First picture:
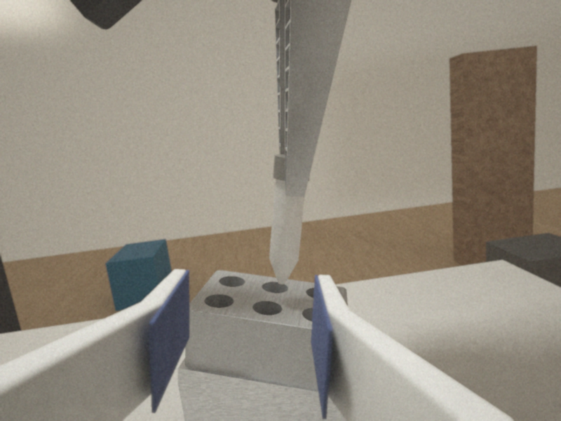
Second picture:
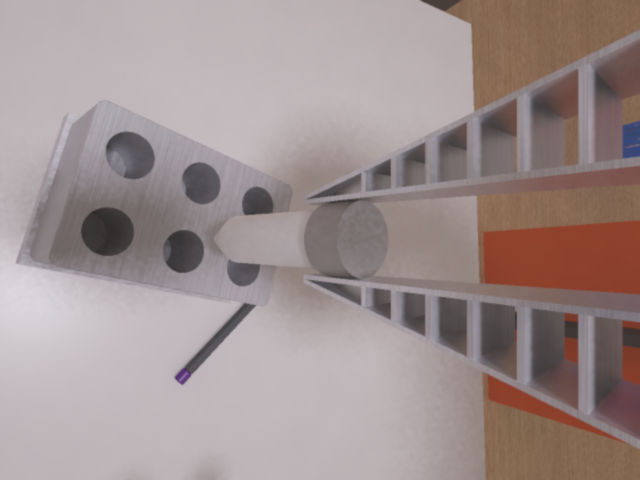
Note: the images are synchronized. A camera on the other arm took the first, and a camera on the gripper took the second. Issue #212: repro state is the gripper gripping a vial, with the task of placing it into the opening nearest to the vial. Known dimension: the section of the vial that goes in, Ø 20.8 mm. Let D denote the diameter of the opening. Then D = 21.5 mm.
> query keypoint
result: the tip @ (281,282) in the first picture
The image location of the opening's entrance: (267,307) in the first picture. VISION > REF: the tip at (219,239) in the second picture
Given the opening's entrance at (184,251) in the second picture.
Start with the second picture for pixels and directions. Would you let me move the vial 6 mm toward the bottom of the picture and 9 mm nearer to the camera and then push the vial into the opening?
Yes. It's already straight, so go ahead.

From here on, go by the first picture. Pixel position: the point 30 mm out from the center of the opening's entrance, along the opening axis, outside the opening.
(270,268)

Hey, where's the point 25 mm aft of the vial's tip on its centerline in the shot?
(284,250)

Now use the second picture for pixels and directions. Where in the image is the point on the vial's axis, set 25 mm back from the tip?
(248,239)

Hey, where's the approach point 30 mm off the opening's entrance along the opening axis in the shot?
(214,253)

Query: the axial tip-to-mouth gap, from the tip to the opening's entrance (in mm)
17

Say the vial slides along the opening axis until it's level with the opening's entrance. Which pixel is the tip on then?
(202,239)

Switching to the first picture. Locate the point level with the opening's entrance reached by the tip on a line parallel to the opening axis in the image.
(279,304)
